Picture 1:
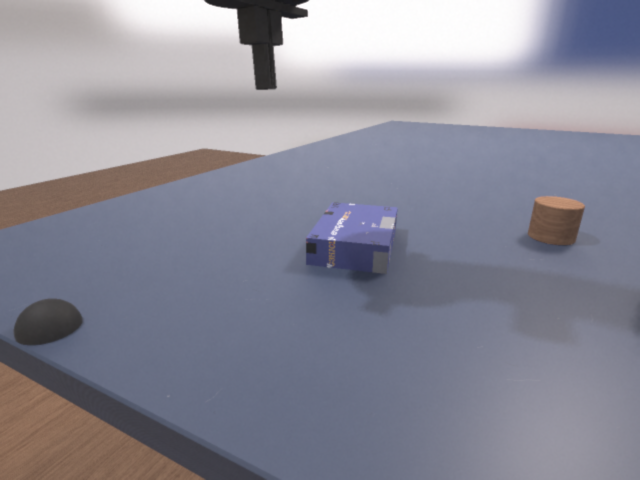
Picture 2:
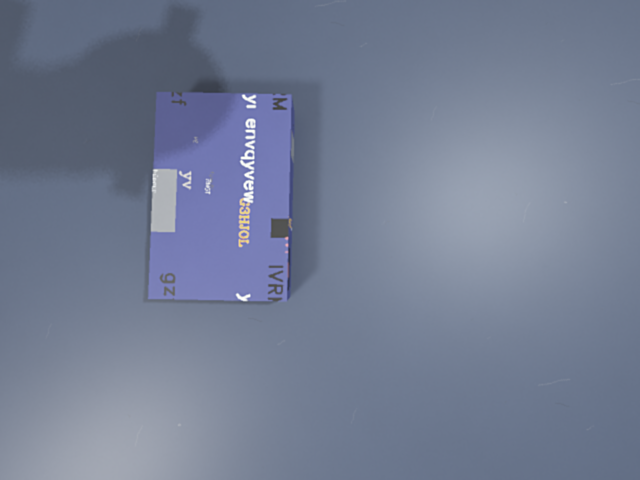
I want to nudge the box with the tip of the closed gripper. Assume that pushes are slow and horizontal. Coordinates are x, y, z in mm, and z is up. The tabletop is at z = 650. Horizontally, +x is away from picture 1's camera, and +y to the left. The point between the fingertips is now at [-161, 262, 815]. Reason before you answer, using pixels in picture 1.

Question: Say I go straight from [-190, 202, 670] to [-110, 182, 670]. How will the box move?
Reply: Center of mass: [356, 233]
Path: [339, 271] to [354, 237]
Looking along the push, its line passes 2 mm right of the center of mass.
That leaves almost no lever to turn it.
Answer: It slides along with almost no turn.
